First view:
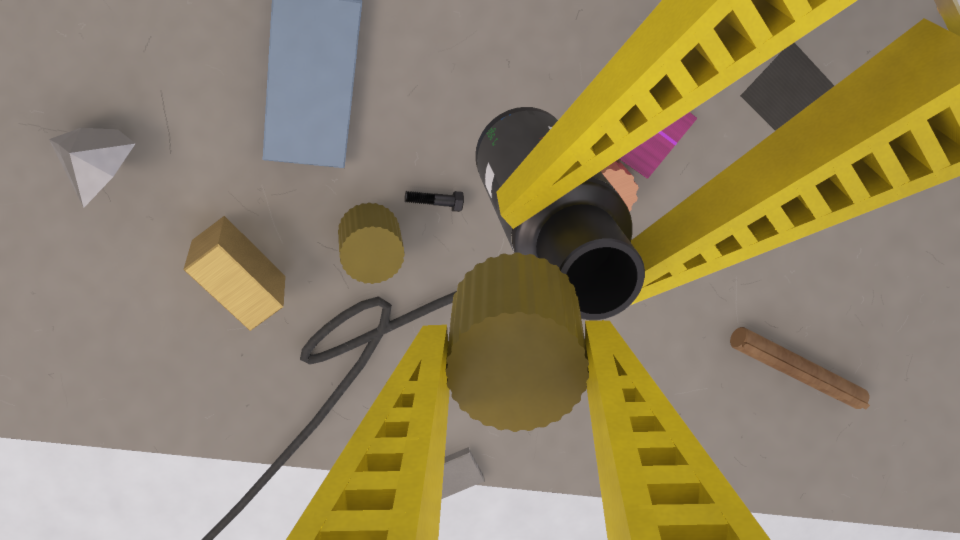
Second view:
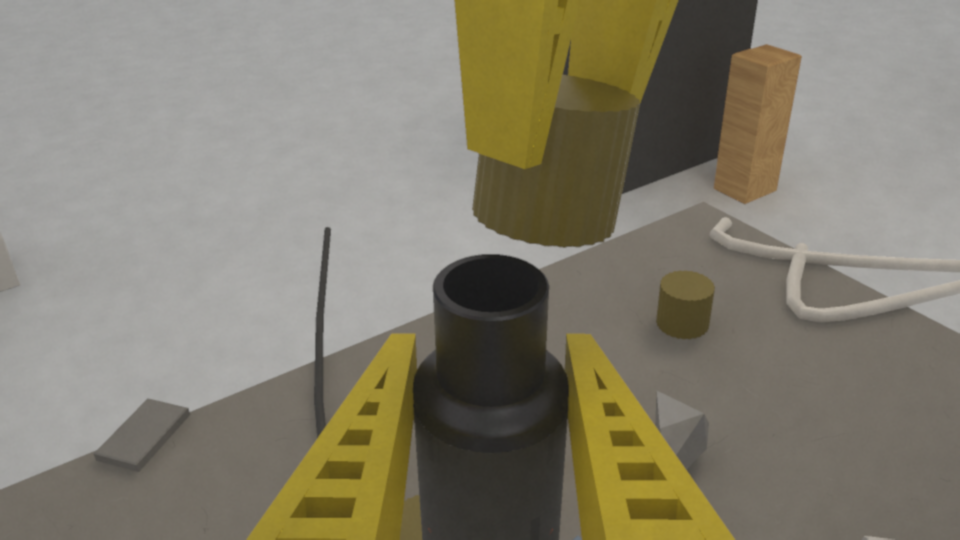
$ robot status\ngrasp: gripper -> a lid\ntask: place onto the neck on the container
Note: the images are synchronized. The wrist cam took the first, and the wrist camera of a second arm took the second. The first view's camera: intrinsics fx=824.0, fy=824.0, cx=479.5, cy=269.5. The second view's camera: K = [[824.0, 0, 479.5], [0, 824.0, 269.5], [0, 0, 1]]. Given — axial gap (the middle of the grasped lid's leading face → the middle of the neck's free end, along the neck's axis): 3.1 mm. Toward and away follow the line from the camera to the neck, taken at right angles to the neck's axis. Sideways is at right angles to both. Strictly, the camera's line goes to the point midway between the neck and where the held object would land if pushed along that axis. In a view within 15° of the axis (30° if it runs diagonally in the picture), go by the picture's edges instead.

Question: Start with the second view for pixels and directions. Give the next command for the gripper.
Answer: Tilt the lid's rear end 7 deg left and 8 deg to the near side, pivoting on its leading end. Shift the lid 9 mm left and 17 mm to the near side. Then guide it straight on.
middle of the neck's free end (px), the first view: (600, 281)
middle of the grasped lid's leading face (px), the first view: (515, 309)
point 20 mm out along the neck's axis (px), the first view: (632, 332)
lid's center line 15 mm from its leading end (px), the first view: (516, 350)
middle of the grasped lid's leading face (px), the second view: (543, 217)
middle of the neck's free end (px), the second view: (490, 283)
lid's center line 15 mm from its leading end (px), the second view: (556, 135)
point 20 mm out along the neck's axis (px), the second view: (490, 173)
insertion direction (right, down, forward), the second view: [0.01, 0.83, 0.55]
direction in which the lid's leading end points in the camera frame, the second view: [-0.11, 0.90, 0.43]
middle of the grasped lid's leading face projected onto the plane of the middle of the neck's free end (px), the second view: (542, 232)
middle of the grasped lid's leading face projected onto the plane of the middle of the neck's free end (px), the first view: (512, 301)
